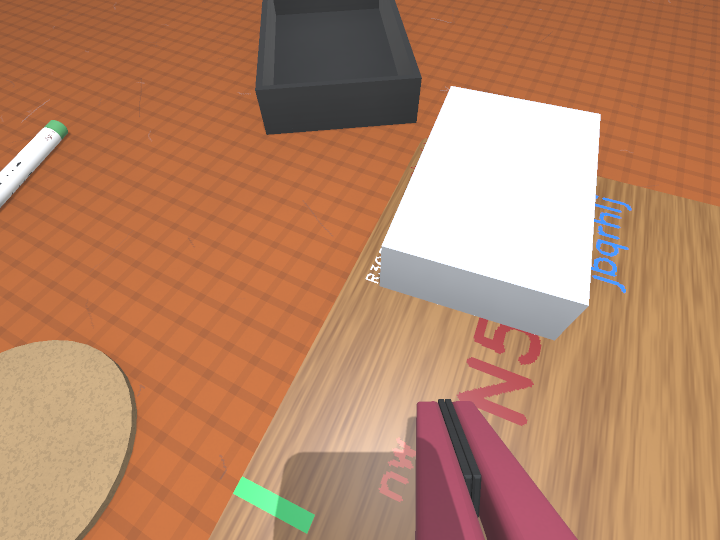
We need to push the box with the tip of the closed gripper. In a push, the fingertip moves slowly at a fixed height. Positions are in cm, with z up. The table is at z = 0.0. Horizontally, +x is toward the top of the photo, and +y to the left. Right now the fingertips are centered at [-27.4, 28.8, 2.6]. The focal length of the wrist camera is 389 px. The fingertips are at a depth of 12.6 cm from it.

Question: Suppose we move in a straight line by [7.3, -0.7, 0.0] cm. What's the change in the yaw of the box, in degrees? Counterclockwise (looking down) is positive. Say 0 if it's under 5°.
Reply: -6
